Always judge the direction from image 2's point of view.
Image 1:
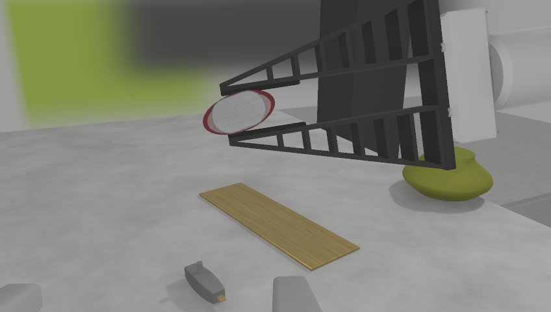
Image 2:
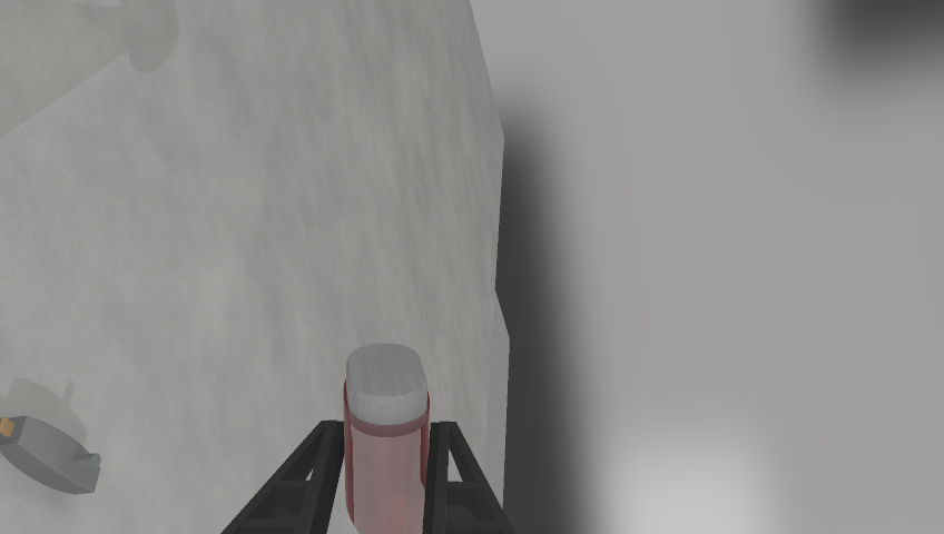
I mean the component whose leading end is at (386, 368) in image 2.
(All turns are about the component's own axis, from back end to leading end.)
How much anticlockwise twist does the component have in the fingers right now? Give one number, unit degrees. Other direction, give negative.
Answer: 11
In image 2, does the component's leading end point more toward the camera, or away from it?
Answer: Toward
